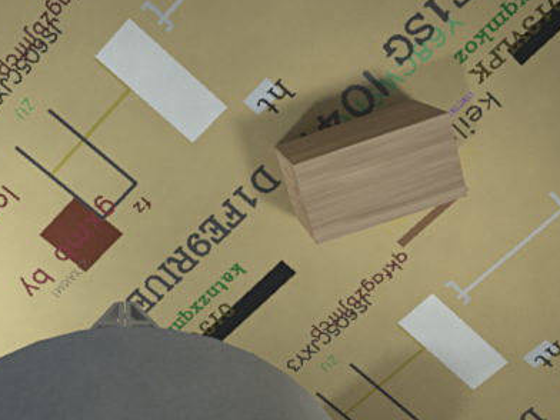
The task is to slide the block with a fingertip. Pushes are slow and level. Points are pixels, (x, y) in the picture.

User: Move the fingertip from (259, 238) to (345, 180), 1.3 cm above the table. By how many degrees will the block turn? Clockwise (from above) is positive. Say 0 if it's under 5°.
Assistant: 0
